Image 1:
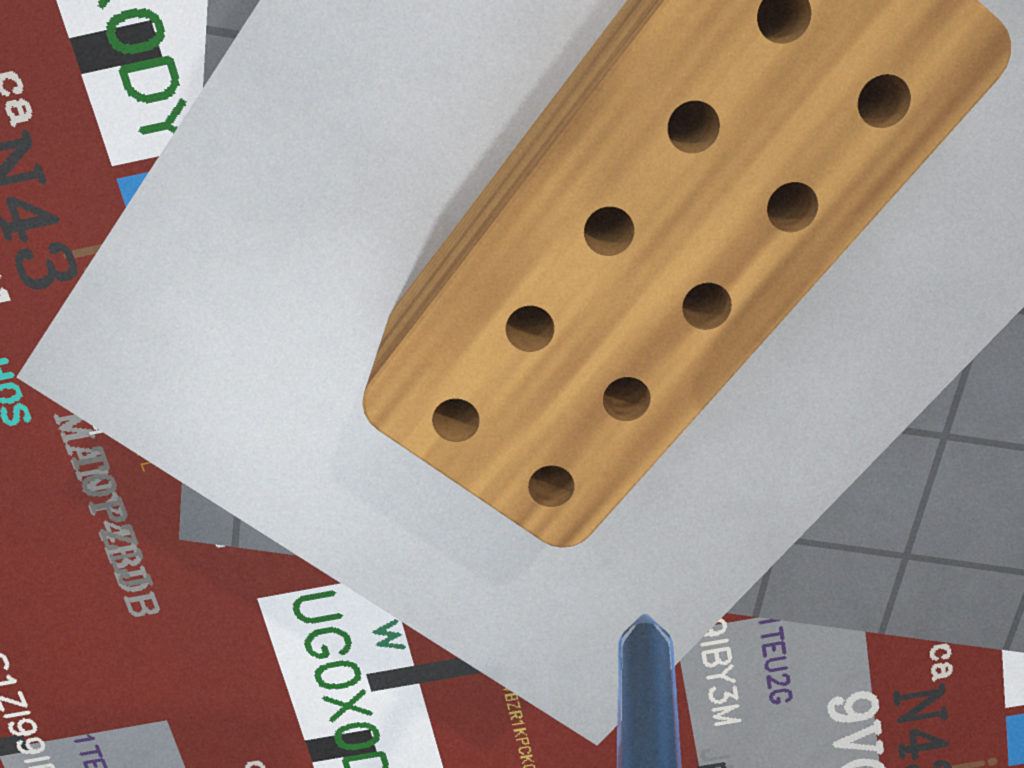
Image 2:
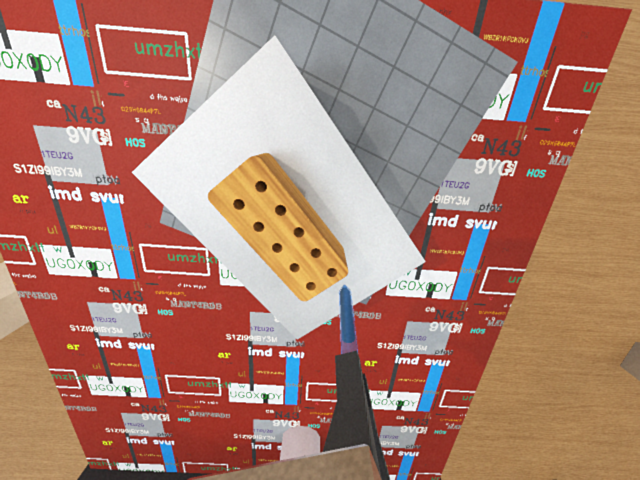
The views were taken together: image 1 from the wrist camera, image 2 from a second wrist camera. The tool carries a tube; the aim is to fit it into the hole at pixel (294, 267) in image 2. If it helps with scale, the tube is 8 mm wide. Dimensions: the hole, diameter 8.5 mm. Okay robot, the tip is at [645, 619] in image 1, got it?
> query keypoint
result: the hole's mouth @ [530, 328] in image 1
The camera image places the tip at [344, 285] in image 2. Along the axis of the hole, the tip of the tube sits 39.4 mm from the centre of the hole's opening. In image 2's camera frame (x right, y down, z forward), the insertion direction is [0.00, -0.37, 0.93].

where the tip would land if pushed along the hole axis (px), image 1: [621, 500]
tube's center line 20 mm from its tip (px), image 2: [346, 306]
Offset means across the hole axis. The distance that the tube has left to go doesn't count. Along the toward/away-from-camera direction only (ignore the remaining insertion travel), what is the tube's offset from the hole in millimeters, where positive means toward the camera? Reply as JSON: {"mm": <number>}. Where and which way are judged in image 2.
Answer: {"mm": 8.2}
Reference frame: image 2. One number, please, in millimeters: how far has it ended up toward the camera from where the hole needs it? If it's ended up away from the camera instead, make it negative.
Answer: +8.2 mm
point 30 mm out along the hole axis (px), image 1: [533, 393]
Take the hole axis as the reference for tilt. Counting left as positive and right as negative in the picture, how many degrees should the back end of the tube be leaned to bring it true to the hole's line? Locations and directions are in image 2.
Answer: -2°
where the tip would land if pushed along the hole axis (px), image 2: [340, 259]
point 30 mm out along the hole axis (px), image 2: [290, 287]
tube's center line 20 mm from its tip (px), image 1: [647, 700]
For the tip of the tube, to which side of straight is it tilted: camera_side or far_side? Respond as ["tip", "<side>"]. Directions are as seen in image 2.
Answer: ["tip", "camera_side"]
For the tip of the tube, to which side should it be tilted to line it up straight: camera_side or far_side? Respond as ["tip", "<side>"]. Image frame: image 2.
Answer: ["tip", "far_side"]
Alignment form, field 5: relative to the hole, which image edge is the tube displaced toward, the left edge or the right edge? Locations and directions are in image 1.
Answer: Right edge
